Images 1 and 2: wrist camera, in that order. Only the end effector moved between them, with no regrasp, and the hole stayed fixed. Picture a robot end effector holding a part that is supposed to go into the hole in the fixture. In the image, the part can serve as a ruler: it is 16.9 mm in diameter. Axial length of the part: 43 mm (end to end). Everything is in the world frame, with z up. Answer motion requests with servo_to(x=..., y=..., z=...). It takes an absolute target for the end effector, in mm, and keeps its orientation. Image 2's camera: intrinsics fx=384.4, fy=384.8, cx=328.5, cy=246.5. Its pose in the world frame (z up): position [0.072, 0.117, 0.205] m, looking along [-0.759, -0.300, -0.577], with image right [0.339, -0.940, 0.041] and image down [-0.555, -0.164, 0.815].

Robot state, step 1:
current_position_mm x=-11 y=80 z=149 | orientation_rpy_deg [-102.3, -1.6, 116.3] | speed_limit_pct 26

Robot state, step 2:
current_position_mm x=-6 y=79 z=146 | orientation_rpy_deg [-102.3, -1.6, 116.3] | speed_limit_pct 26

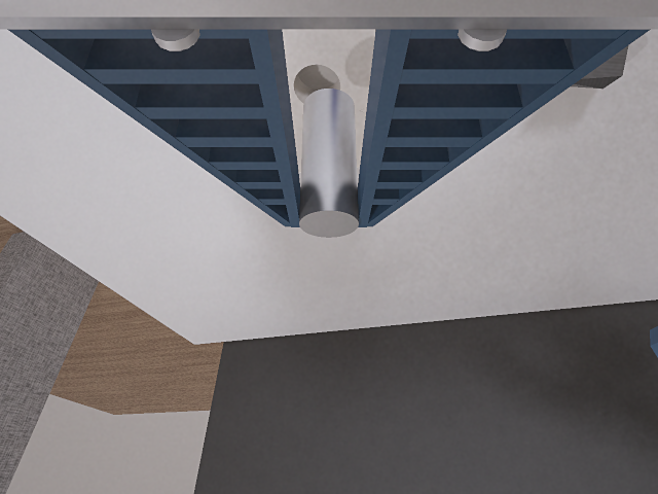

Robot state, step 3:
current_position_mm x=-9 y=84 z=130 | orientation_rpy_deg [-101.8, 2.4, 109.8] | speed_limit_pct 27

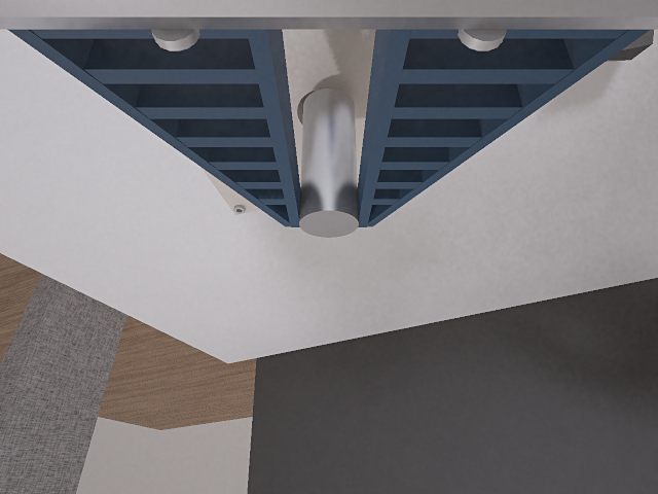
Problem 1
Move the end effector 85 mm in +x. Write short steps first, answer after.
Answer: Now at x=-9 y=84 z=130
Move by x=85 y=0 z=0
x: -9 + 85 = 76
y: 84 + 0 = 84
z: 130 + 0 = 130
=> servo_to(x=76, y=84, z=130)
